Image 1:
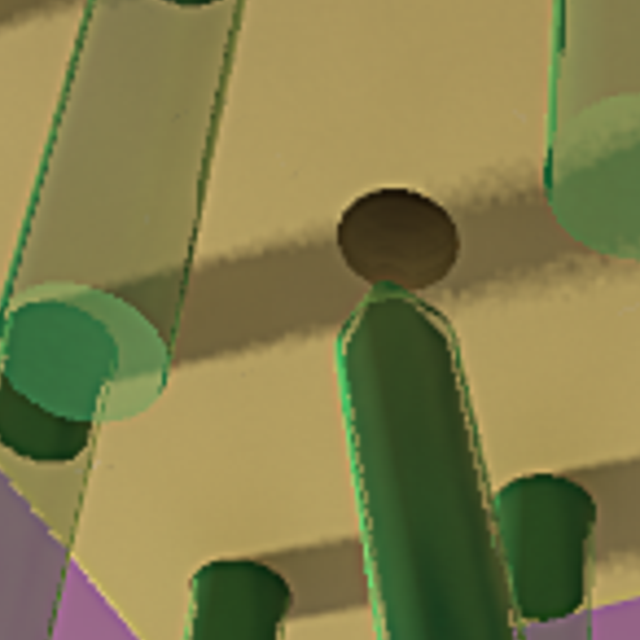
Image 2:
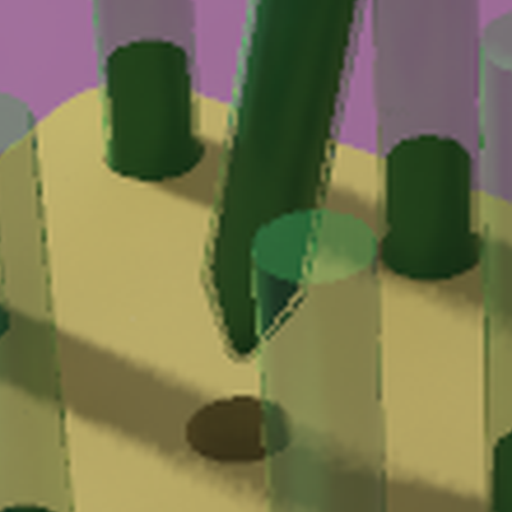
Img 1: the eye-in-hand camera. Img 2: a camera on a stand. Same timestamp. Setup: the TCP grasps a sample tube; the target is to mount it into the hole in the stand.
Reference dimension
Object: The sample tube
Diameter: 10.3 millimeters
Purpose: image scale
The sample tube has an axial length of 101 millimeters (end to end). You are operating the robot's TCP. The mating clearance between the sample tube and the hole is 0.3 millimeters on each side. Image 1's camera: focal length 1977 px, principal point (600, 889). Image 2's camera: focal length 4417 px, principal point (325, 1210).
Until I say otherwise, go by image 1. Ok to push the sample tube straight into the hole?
Not yet. Swing the sample tube's tail end 9° left and 8° to the far side, pivoting on its tip. Shift the sample tube 1 mm right and 1 mm to the far side. Then push it straight in.
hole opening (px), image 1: (398, 241)
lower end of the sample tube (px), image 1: (385, 293)
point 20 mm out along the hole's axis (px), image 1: (381, 391)
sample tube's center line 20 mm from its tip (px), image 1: (411, 428)
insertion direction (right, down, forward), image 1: [0.01, -0.82, 0.58]
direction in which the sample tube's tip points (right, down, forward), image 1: [-0.17, -0.73, 0.66]
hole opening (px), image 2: (239, 429)
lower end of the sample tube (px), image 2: (240, 354)
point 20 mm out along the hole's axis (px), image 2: (228, 261)
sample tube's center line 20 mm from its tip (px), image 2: (270, 193)
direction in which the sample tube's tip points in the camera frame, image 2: [-0.16, 0.60, 0.78]
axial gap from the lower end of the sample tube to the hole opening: 8 mm
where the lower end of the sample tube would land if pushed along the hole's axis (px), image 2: (244, 423)
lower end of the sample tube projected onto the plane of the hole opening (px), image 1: (392, 232)
